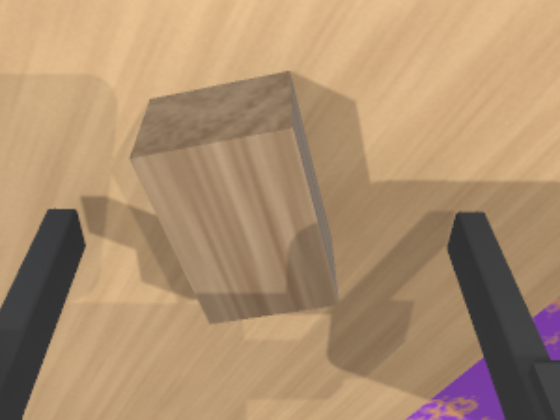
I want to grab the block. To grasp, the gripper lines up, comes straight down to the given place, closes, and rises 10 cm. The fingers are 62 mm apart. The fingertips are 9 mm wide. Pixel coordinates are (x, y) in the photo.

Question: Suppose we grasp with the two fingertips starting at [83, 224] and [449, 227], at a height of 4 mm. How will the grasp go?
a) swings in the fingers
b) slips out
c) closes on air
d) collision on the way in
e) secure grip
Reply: e
